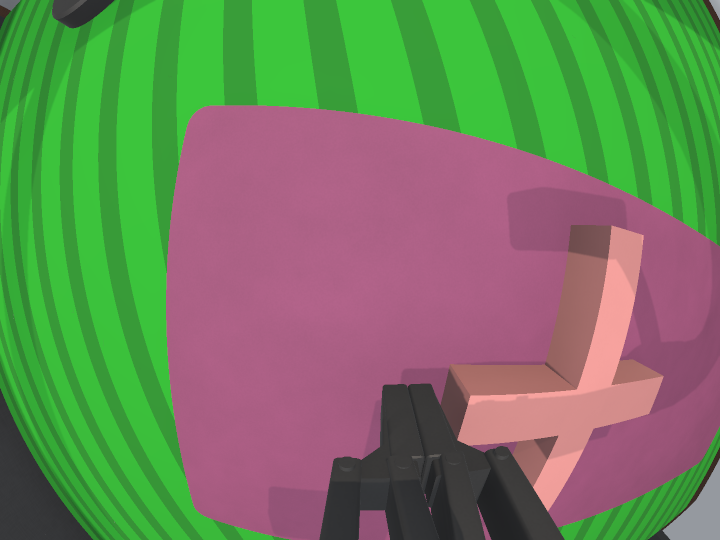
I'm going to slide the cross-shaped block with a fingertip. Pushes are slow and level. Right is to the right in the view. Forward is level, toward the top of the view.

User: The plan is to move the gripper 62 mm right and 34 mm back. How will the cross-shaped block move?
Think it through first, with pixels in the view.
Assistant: The push goes from (405, 403) to (521, 445).
In the view, it goes mostly right.
The center of mass is at (570, 396).
The push's line passes below the center of mass.
Pushing right, below the center of mass, turns it counterclockwise.
Answer: It slides, and turns counterclockwise by about 30° (seen from above).
